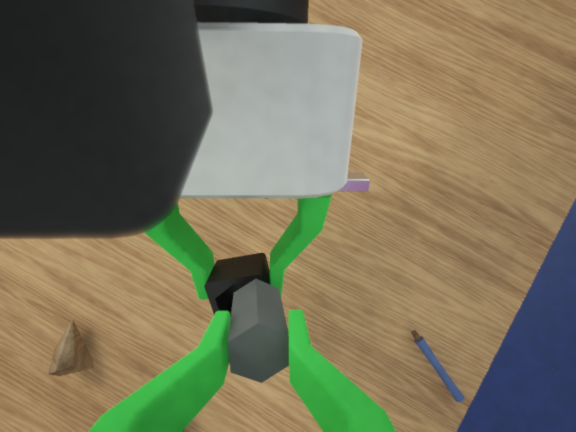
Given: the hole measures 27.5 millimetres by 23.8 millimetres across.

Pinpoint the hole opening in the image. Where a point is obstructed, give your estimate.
[240, 306]

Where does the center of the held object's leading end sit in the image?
[257, 302]

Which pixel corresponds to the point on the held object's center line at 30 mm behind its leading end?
[259, 340]

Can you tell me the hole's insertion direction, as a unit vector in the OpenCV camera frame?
[-0.01, -0.34, 0.94]

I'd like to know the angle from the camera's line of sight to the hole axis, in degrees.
39 degrees

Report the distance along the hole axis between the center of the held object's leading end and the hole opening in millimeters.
2.5 mm

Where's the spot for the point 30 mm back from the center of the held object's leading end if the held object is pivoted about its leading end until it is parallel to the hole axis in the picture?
[250, 349]

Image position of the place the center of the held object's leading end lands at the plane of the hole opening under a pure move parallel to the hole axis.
[257, 299]

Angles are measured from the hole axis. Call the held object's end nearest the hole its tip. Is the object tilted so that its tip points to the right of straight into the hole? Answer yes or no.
no

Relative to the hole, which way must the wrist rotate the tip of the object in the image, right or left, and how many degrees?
Right, 6 degrees

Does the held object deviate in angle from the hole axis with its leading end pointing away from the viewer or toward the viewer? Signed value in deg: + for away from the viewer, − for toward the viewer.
9

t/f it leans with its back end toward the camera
true

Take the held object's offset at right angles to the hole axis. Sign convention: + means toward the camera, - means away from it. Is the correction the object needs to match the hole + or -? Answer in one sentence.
The correction is -.

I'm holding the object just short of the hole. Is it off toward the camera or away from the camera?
It's off toward the camera.

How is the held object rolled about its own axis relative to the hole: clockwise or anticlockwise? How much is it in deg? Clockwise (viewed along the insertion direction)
Clockwise, 10 degrees
